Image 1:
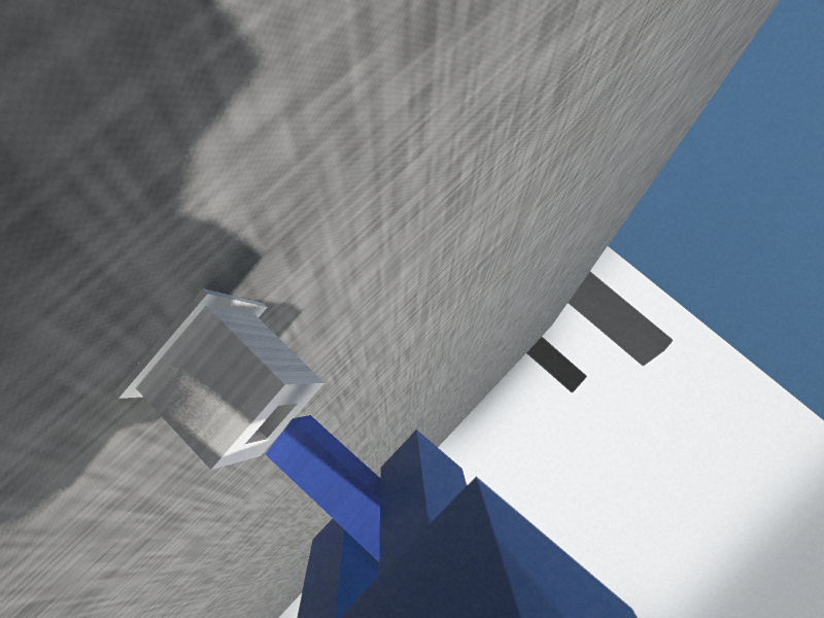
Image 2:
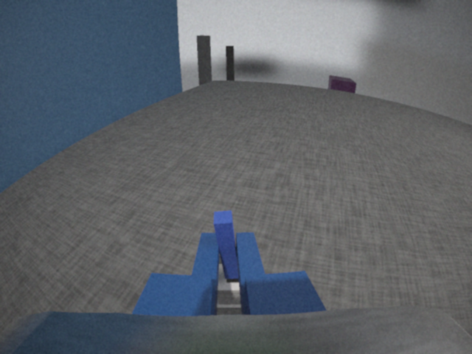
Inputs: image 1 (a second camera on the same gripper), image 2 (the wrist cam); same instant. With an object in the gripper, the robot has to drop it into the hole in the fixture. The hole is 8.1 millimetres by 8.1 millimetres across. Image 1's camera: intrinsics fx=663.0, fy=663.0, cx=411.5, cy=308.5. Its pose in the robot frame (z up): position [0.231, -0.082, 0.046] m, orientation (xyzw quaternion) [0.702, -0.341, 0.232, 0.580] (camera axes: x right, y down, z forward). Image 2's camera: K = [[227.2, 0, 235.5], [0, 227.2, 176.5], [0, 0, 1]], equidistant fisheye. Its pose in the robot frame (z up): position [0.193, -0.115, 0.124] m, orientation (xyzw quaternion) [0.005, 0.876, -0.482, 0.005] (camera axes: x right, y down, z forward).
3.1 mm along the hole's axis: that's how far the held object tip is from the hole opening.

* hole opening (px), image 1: (271, 423)
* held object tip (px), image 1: (288, 434)
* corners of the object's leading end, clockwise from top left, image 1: (292, 418), (310, 414), (284, 448), (264, 454)
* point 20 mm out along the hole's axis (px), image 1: (360, 514)
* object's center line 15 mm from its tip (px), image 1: (358, 498)
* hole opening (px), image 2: (233, 276)
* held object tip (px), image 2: (231, 273)
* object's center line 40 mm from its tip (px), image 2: (223, 219)
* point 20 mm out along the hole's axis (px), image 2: (232, 253)
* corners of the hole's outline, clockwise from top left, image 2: (225, 270), (240, 270), (240, 282), (225, 282)
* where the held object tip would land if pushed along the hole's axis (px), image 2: (231, 276)
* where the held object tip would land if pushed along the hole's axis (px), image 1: (275, 420)
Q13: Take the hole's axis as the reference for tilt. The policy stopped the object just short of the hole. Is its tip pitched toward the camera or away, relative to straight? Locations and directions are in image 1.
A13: Its tip is pitched away from the camera.
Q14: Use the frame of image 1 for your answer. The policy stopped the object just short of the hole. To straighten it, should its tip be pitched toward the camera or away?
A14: Its tip should be pitched toward the camera.
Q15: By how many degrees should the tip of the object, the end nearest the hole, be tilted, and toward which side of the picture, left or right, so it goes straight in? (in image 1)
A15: 3° to the right
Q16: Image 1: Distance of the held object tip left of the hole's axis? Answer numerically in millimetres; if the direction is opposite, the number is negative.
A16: -1
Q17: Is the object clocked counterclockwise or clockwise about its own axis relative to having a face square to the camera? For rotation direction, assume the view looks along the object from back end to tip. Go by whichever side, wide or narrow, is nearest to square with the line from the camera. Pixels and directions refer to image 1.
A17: counterclockwise
